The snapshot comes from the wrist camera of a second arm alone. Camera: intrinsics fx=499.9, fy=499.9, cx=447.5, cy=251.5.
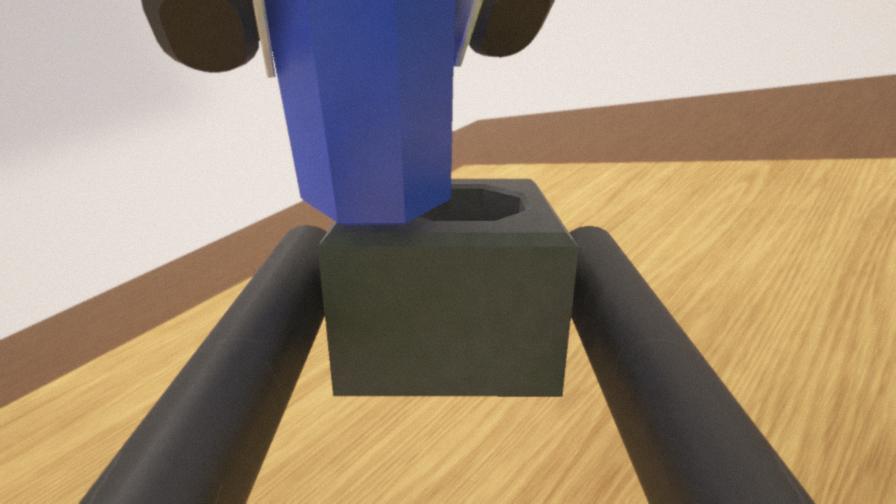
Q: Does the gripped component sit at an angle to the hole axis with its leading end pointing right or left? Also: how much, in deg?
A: 0°

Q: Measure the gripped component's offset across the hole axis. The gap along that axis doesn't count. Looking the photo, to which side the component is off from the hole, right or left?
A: Left

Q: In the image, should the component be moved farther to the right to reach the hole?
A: Yes

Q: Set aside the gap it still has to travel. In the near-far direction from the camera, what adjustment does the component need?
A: Move it farther from the camera.

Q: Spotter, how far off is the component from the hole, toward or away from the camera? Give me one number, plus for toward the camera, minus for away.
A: +13.7 mm

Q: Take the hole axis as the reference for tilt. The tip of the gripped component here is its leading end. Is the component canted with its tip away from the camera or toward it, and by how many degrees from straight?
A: Tip away from the camera, 16°

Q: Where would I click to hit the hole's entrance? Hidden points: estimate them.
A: (461, 200)

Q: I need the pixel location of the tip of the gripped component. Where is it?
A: (379, 188)

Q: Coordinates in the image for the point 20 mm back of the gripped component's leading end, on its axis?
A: (371, 88)

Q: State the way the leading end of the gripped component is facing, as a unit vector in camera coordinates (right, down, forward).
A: [-0.02, 0.79, 0.61]

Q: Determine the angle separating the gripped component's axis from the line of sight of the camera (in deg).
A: 60

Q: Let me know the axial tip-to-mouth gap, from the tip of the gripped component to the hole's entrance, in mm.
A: 6.6

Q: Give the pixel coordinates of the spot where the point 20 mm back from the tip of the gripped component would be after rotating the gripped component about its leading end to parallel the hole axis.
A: (373, 82)

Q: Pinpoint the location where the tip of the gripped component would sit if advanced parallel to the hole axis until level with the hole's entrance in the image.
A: (380, 219)

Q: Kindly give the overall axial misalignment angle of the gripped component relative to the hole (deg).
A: 16
